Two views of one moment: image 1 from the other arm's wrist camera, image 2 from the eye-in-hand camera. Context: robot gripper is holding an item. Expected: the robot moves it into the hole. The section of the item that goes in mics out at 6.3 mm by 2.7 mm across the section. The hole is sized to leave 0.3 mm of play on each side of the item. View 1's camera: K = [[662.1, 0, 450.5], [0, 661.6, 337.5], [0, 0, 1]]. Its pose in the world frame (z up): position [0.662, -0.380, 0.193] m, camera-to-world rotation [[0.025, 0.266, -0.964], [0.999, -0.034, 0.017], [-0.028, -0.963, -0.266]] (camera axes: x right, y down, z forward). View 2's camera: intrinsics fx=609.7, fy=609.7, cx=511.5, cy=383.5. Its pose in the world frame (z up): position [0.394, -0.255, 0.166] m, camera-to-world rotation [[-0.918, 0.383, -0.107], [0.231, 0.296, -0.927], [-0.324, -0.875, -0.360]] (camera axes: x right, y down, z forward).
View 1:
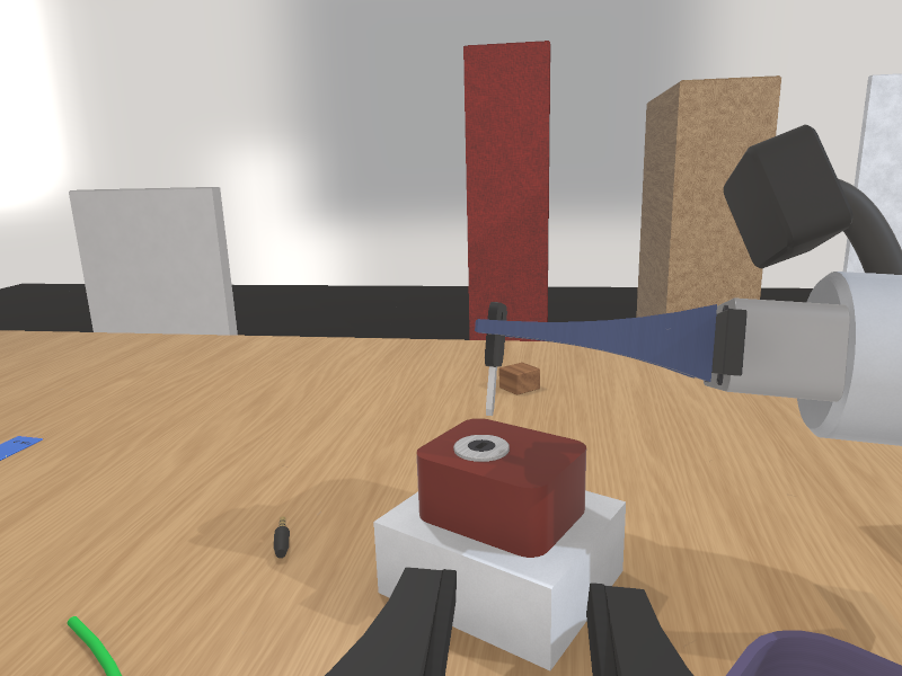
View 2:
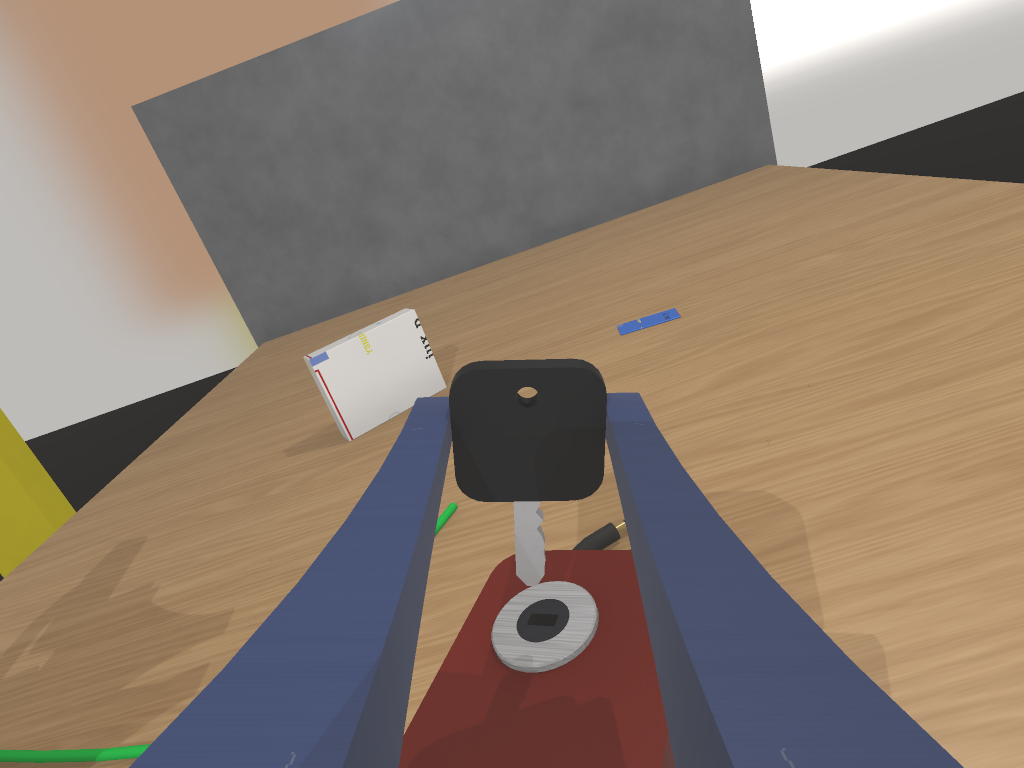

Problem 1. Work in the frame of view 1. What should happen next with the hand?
Swing the item's back end 6 degrees to the left and 16 degrees toward the viewer, pivoting on its bottom. Roll it 21 degrees clockwise, as seen from its back end. Shift the item 3.7 mm to the left and 1.2 mm toward the viewer. Then guide it straight in.
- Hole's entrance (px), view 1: (481, 445)
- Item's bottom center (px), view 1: (489, 415)
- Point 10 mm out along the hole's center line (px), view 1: (481, 424)
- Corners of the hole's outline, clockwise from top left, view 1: (474, 447), (482, 441), (488, 443), (480, 449)
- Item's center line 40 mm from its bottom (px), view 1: (497, 324)
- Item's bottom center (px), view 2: (531, 581)
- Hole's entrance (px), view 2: (542, 619)
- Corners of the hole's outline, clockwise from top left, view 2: (531, 613), (559, 614), (554, 626), (526, 624)
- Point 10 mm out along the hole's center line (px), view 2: (528, 585)
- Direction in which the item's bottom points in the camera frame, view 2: [0.03, 0.90, 0.43]
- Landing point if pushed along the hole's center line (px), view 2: (551, 629)
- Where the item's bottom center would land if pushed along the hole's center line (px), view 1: (489, 444)
